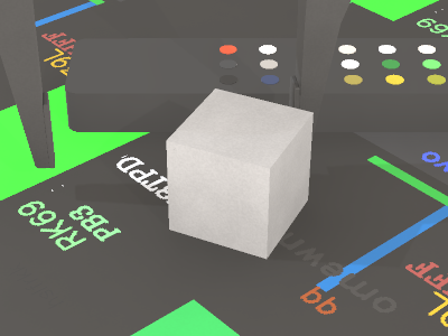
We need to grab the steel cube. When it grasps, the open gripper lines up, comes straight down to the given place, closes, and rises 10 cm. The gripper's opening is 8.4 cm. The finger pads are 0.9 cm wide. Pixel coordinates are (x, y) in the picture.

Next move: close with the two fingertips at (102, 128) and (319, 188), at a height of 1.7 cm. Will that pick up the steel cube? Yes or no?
Yes
